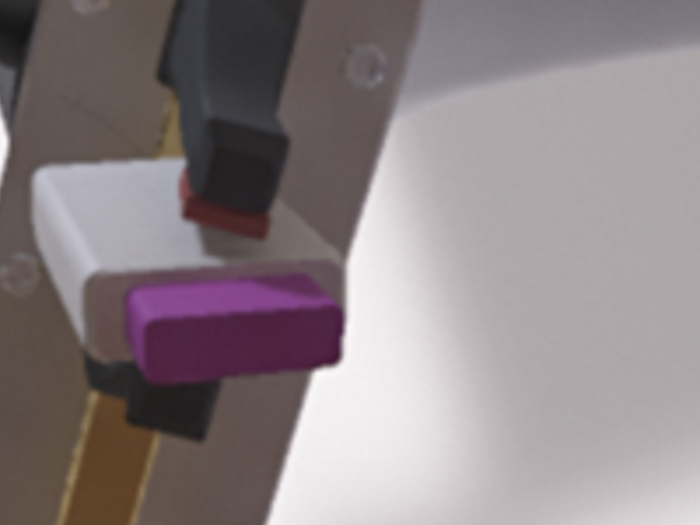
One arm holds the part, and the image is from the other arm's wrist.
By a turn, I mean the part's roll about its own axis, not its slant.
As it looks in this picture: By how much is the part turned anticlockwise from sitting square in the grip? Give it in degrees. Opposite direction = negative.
16
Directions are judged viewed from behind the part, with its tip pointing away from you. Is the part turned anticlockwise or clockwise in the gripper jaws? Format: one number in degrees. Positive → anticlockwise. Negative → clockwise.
-16
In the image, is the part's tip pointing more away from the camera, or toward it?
Toward
